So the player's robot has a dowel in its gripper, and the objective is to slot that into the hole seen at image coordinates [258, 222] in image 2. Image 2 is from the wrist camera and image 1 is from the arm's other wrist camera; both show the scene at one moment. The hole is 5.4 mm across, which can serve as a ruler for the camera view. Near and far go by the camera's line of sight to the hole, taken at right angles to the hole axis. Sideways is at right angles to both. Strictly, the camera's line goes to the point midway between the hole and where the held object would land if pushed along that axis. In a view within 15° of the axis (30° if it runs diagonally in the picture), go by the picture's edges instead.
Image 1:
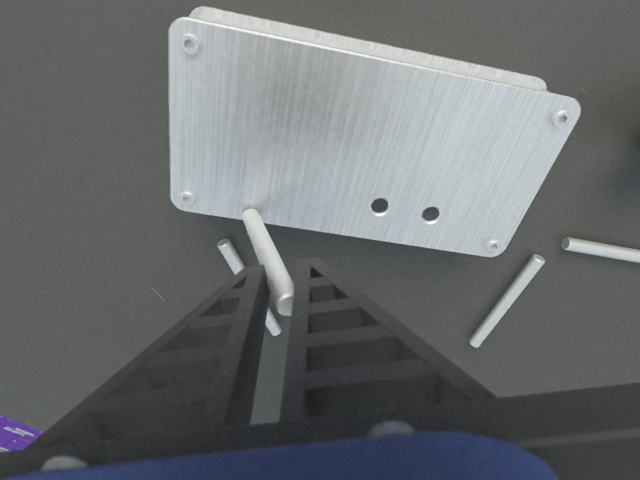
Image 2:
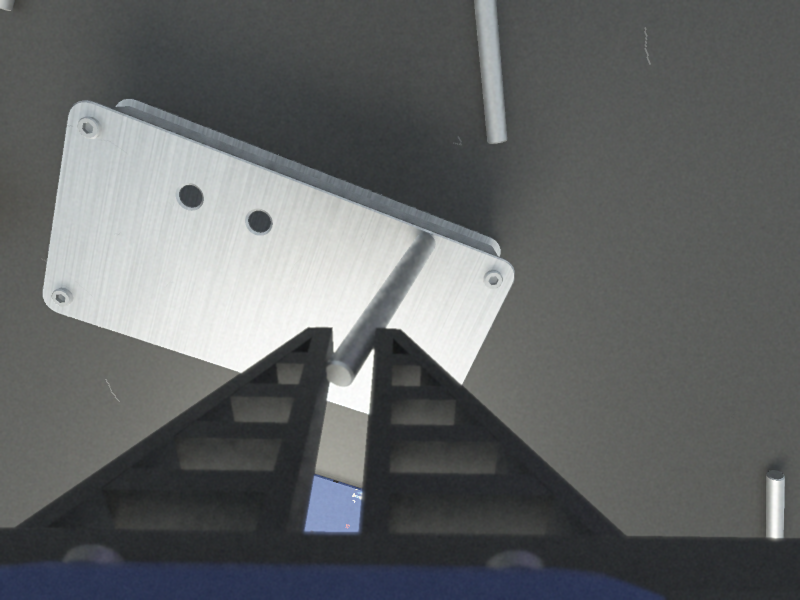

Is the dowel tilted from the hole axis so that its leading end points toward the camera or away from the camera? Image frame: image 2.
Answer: toward
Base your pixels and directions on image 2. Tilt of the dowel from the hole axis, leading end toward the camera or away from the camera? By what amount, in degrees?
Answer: toward, 14.9 deg
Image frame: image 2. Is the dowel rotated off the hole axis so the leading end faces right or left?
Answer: right
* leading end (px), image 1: (250, 216)
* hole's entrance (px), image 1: (380, 207)
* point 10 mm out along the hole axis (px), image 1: (384, 224)
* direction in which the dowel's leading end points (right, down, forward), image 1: [-0.29, -0.38, 0.88]
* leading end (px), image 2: (425, 242)
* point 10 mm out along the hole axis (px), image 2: (247, 232)
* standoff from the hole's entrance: 0.0009 m
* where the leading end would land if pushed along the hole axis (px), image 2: (425, 241)
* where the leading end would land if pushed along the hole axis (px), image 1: (251, 214)
